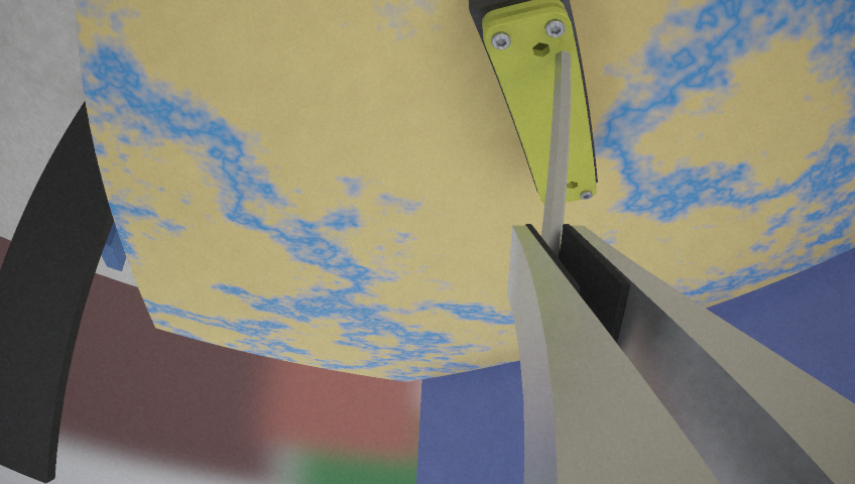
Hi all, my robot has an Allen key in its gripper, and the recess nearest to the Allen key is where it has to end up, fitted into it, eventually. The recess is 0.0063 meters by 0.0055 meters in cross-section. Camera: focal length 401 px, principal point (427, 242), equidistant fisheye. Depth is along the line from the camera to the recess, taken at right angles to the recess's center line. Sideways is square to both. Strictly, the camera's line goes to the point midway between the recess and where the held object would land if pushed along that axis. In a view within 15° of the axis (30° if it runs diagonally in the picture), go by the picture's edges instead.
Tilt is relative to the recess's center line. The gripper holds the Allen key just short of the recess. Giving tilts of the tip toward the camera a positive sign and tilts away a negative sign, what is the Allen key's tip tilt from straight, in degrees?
+4°
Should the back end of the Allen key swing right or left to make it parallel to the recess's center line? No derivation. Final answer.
Right
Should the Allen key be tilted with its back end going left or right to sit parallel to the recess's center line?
Right
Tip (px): (563, 55)
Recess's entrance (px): (541, 49)
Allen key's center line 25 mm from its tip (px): (561, 114)
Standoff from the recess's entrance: 3 mm
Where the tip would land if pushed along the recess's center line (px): (561, 49)
